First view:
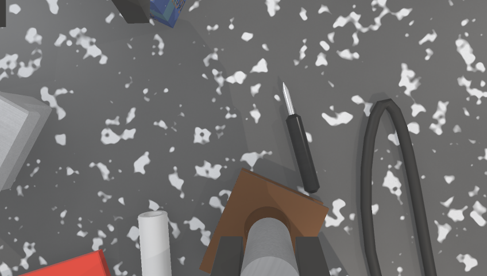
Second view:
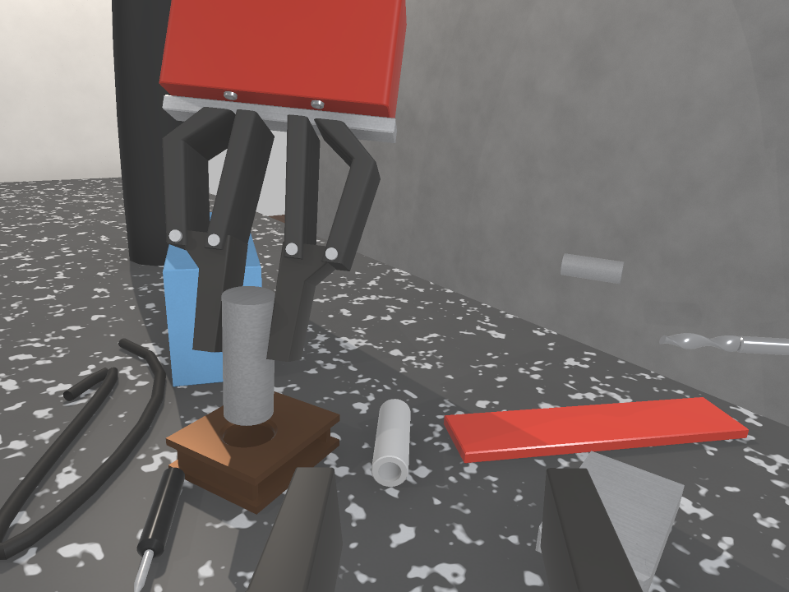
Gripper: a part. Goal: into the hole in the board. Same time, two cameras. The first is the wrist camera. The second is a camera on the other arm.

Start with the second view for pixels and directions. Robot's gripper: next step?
Swing the part's tail end 2 deg left and 2 deg farther from the camera, pivoting on its tip. Shift the part 1.8 mm closer to the camera. Then guide it straight in.
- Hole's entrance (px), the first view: (267,229)
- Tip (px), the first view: (269,238)
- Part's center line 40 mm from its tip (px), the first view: (269,273)
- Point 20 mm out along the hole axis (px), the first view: (269,243)
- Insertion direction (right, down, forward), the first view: [0.02, -0.02, 1.00]
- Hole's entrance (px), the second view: (248,431)
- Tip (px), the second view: (248,411)
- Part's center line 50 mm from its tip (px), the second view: (249,298)
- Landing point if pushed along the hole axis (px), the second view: (249,428)
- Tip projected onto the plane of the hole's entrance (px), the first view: (268,233)
